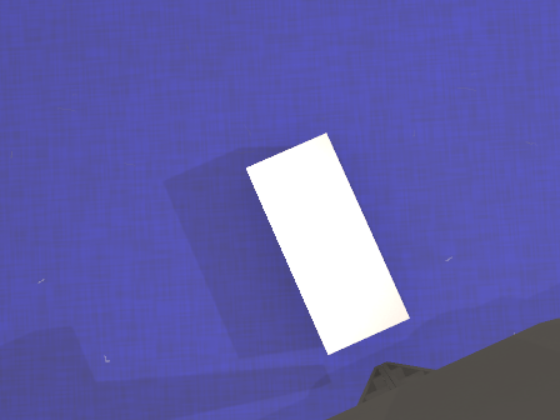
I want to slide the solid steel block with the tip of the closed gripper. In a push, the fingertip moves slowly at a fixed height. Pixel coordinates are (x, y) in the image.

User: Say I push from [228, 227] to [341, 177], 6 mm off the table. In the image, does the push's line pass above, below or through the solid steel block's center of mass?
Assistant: Above it

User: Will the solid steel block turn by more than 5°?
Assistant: Yes.
